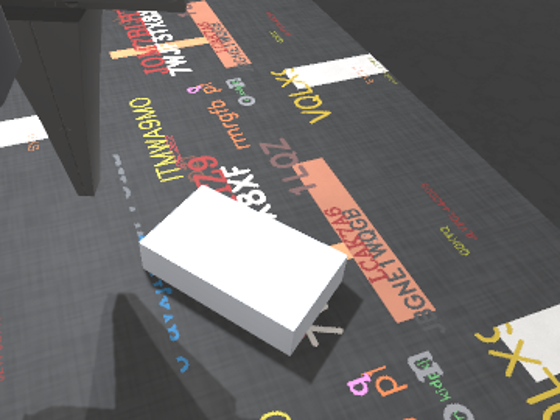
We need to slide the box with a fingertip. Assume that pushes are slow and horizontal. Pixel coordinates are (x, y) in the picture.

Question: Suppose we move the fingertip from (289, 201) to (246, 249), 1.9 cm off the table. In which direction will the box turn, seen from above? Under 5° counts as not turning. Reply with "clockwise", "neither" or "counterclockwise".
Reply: neither
